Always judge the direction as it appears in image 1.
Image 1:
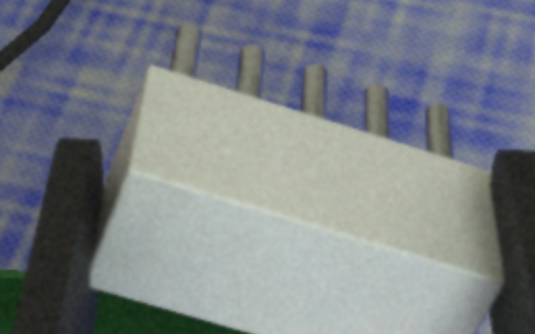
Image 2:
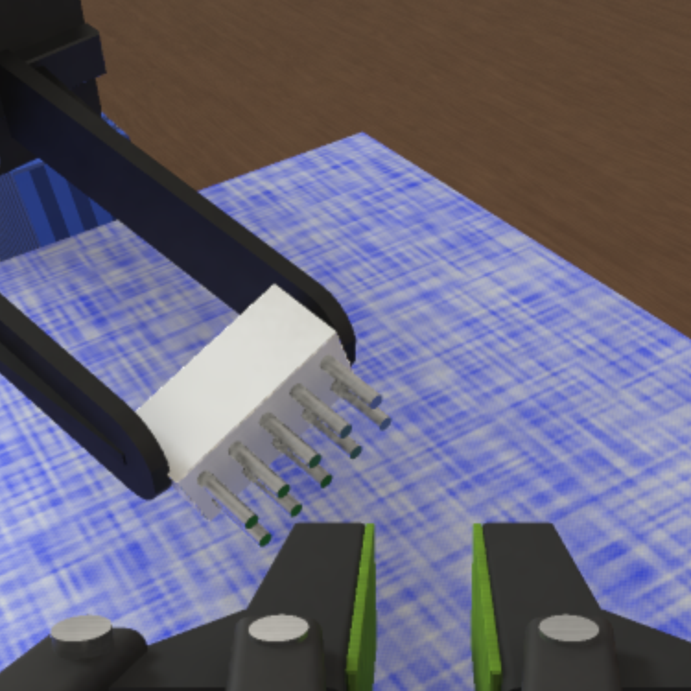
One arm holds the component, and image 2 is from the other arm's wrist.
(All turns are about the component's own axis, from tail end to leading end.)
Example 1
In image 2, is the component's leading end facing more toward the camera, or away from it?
Toward
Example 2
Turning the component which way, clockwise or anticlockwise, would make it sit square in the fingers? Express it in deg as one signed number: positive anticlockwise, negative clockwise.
18
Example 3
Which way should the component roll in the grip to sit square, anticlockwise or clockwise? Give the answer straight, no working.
Anticlockwise
